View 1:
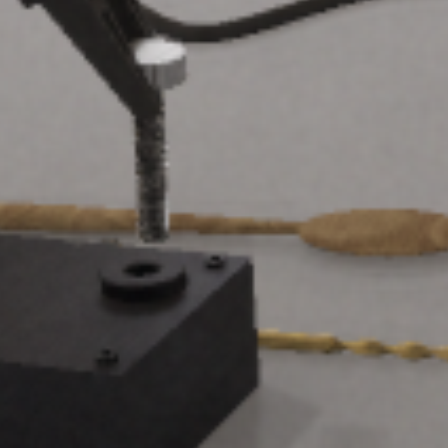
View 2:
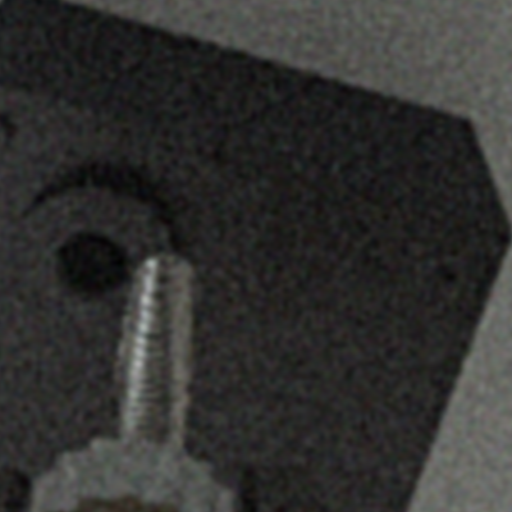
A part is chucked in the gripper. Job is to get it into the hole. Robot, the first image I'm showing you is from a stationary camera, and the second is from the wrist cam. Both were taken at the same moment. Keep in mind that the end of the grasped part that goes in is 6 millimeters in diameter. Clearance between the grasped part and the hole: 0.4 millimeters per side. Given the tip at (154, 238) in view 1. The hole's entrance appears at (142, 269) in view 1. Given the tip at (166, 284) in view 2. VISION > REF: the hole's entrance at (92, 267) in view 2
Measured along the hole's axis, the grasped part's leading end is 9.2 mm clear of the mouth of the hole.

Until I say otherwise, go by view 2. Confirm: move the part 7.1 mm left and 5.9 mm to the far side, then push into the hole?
Not yet. Swing the part's back end 2.8° to the far side, pivoting on its tip. Then make that move, and guide it straight in.
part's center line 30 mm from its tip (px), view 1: (147, 83)
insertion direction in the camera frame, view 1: [0.07, 0.93, 0.35]
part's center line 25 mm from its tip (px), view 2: (139, 475)
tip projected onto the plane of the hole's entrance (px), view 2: (175, 230)
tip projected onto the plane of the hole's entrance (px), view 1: (157, 284)
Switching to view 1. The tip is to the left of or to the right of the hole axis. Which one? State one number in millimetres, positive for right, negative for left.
+2.6
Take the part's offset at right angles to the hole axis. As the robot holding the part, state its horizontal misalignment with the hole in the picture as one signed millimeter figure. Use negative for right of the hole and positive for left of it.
-2.6 mm
